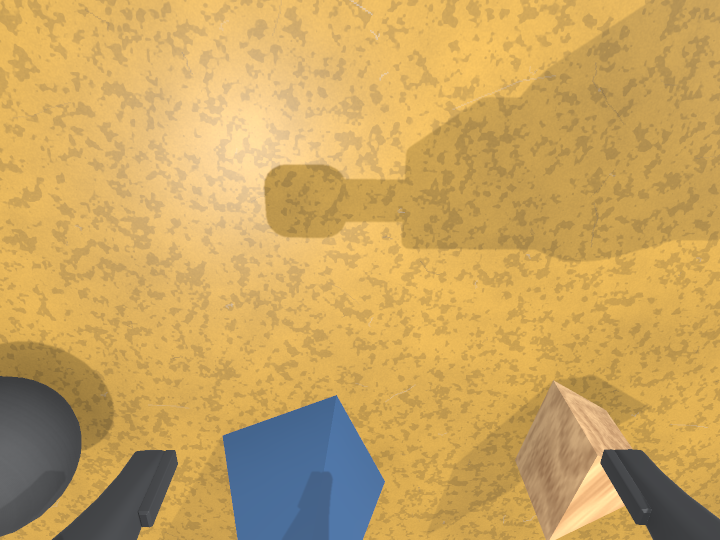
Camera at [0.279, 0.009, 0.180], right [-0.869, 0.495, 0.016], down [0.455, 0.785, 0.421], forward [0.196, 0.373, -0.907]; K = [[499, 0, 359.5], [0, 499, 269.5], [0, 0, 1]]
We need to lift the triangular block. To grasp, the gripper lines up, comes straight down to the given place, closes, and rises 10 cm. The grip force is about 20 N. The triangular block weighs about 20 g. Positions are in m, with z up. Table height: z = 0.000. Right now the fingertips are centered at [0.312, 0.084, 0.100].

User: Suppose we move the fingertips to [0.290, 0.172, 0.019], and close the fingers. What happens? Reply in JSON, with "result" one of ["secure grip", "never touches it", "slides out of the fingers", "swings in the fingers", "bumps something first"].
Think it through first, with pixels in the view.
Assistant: Open fingertips: [415, 425] and [631, 425]
Their height above the table: 0.019 m
Way in: clear.
The fingers overlap it by 0.025 m from their tips.
They meet a corner or a slope.
That's too steep for friction to hold.
Answer: {"result": "slides out of the fingers"}
